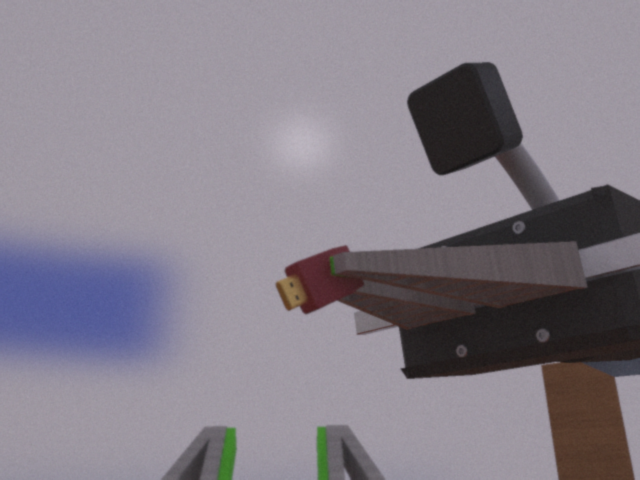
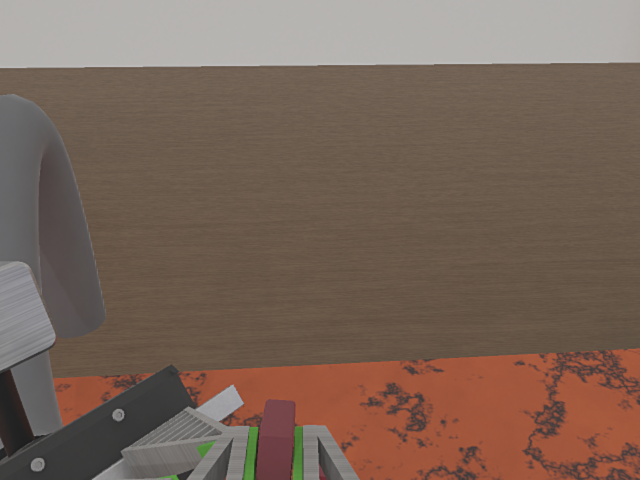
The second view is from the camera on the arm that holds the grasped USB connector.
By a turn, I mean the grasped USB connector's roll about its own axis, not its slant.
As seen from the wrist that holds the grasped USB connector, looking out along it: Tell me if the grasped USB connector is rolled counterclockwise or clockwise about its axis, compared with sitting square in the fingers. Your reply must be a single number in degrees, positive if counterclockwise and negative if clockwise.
-4.4
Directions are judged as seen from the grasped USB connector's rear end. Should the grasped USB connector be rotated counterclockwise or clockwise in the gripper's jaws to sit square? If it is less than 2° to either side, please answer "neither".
Counterclockwise
